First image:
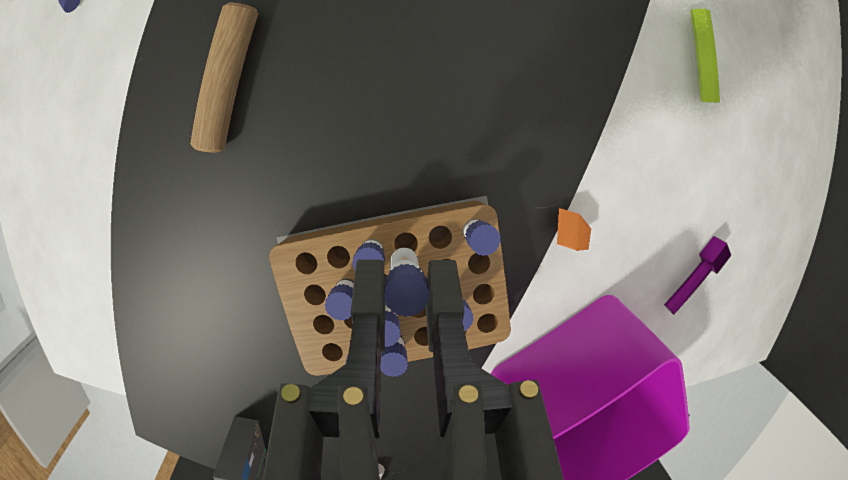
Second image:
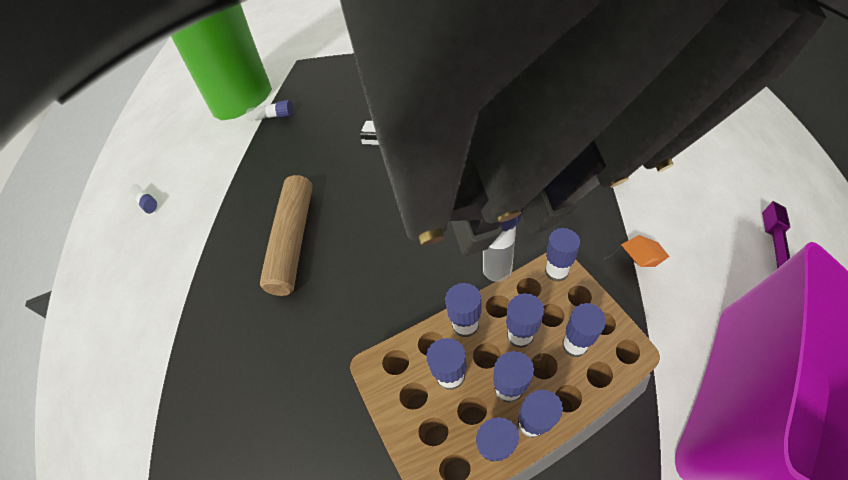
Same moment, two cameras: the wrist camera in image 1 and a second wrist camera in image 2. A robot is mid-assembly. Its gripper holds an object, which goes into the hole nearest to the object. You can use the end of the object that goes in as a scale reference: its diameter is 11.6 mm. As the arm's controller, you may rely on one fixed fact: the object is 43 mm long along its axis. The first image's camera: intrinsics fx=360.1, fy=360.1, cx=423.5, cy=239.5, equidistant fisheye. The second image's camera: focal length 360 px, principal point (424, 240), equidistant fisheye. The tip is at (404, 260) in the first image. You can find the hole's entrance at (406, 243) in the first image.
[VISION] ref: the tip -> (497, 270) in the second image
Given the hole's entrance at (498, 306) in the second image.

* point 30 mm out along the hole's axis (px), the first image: (407, 258)
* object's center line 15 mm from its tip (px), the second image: (498, 247)
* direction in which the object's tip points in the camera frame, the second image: [0.14, 0.64, 0.75]
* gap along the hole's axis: 31 mm
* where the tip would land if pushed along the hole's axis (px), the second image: (495, 308)
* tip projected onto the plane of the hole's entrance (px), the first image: (403, 244)
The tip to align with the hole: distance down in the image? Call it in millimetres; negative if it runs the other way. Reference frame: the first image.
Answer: 0
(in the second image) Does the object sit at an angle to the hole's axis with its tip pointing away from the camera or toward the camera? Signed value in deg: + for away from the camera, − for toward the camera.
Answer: 0
